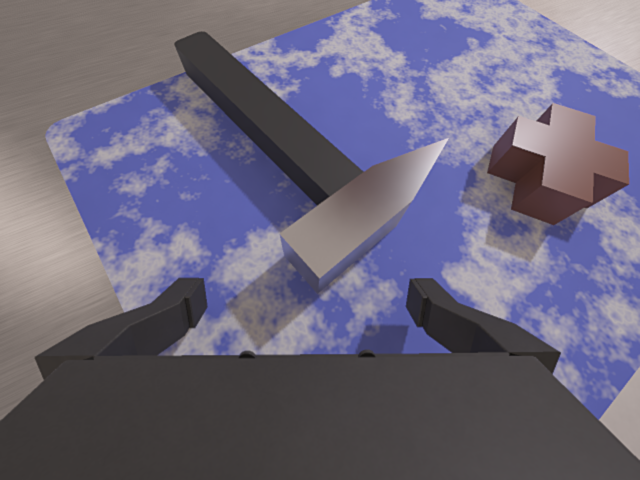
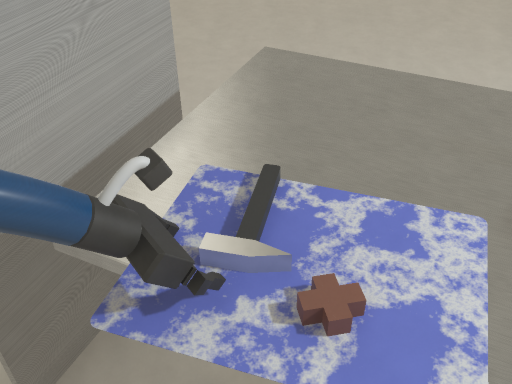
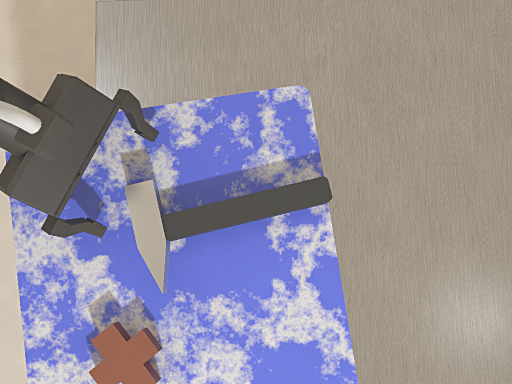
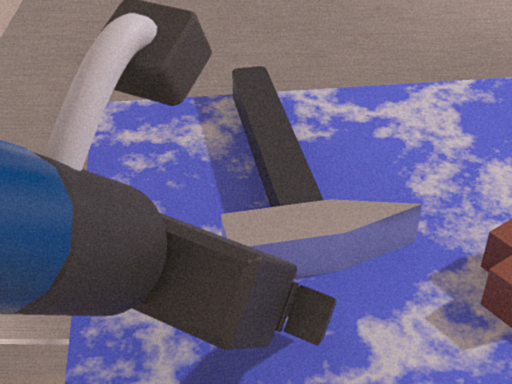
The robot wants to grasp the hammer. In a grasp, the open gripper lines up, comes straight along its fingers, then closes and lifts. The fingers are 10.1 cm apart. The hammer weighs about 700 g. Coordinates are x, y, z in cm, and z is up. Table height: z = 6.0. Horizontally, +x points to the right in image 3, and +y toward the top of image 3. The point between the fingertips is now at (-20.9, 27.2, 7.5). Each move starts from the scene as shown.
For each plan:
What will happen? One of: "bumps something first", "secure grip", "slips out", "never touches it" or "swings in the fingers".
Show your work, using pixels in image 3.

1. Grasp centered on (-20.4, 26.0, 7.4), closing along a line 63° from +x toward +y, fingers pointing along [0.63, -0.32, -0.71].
Open fingertips: (108, 237) and (154, 152)
Their height above the table: 1.4 cm
Way in: clear.
The fingers overlap it by 1.5 cm from their tips.
They meet a corner or a slope.
That's too steep for friction to hold.
Answer: slips out

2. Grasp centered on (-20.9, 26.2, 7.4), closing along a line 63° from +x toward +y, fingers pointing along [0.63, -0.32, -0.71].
Open fingertips: (104, 234) and (150, 150)
Their height above the table: 1.4 cm
Way in: clear.
The fingers overlap it by 1.0 cm from their tips.
They meet a corner or a slope.
That's too steep for friction to hold.
Answer: slips out
